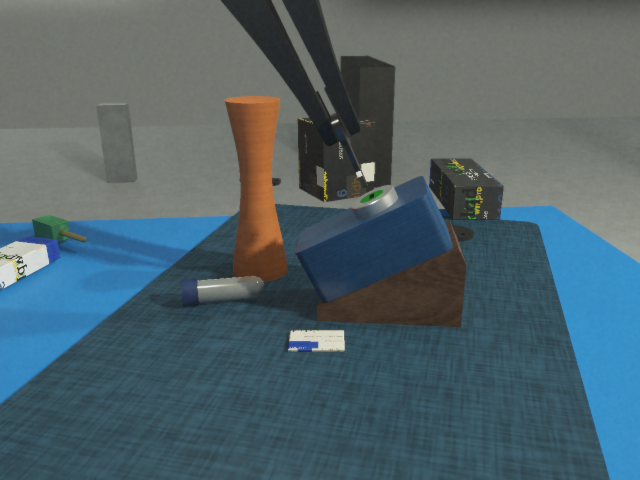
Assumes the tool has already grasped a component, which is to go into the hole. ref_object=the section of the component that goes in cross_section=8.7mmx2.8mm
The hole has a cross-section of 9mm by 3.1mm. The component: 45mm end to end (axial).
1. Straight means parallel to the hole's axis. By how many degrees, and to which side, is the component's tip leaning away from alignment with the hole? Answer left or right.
3 degrees, left
